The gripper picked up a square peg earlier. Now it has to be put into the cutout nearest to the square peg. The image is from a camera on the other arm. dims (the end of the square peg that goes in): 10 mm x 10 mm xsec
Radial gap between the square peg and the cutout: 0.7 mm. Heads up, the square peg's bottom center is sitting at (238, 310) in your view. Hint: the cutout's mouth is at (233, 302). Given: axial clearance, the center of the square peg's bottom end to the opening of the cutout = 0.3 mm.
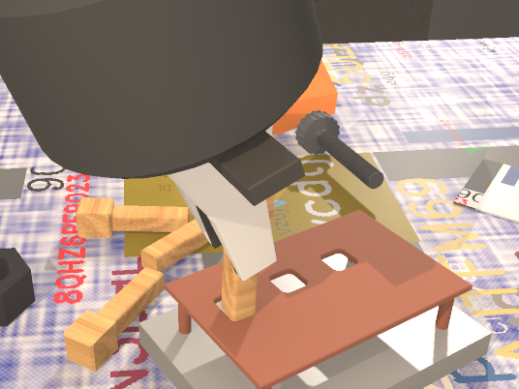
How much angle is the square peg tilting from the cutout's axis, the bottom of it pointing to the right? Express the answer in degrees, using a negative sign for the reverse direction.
-0.9

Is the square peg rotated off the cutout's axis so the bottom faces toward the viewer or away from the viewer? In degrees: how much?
Away, 1.4°

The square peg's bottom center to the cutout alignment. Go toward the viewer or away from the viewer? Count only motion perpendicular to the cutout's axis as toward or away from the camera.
Away

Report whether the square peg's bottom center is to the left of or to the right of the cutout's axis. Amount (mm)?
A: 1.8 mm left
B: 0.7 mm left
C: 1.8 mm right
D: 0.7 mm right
C

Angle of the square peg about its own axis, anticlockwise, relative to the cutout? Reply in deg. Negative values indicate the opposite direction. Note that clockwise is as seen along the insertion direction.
-5.9

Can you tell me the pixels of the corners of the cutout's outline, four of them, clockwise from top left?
(211, 299), (237, 289), (255, 306), (229, 317)

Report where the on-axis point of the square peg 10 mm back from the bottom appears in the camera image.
(239, 288)

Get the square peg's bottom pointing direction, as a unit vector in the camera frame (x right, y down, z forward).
[-0.01, 0.84, 0.55]

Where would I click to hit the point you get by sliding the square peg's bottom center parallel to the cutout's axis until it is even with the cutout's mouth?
(238, 310)

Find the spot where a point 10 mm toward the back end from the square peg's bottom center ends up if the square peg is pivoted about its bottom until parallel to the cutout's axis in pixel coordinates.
(239, 288)
